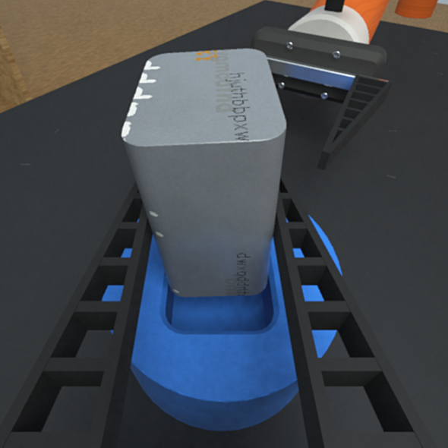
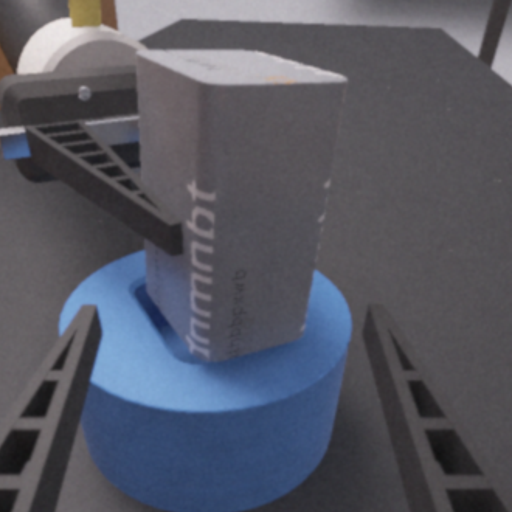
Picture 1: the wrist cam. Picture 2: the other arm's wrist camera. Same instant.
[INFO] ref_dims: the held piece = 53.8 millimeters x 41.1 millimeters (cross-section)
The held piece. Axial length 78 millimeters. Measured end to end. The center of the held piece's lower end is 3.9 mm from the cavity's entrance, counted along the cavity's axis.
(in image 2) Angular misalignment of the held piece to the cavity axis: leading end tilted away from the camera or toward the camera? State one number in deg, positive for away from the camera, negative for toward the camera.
-2

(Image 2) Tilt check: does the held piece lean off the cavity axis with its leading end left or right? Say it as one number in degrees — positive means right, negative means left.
-3

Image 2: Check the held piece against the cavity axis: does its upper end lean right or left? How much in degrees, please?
right, 3 degrees

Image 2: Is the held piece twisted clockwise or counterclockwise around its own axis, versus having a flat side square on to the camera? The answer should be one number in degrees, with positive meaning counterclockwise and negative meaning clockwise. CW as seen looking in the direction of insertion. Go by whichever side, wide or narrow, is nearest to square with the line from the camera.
29

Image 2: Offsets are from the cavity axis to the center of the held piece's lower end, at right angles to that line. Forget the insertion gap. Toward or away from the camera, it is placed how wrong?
Too much toward the camera

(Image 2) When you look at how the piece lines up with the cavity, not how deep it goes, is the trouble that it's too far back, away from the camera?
No
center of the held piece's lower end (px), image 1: [217, 240]
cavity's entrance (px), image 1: [218, 263]
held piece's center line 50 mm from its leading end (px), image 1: [210, 158]
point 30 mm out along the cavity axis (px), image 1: [219, 220]
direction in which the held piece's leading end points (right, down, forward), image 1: [0.06, 0.73, 0.69]
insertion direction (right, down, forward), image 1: [0.00, 0.74, 0.68]
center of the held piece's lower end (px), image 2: [221, 309]
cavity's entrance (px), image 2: [208, 304]
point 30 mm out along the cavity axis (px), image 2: [207, 231]
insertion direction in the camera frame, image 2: [-0.01, 0.79, 0.62]
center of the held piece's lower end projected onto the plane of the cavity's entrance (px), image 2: [221, 317]
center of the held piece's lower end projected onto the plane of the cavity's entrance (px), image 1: [217, 245]

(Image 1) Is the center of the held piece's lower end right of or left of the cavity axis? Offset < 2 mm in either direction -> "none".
none

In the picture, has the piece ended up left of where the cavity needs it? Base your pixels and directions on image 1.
Yes
